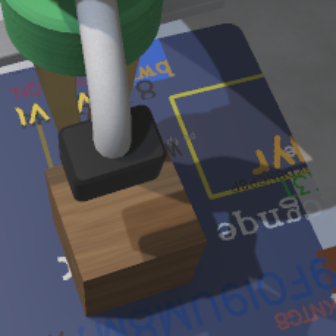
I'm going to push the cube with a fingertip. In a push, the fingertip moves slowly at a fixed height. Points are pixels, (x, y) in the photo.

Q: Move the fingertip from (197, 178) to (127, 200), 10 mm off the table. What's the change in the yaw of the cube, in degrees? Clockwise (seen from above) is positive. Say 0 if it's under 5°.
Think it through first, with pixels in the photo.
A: In the photo, it goes mostly left.
The center of mass is at (121, 229). Projected to the push's height, it's at (120, 244).
The push's line passes above the center of mass.
Pushing left, above the center of mass, turns it counterclockwise.
Answer: -29
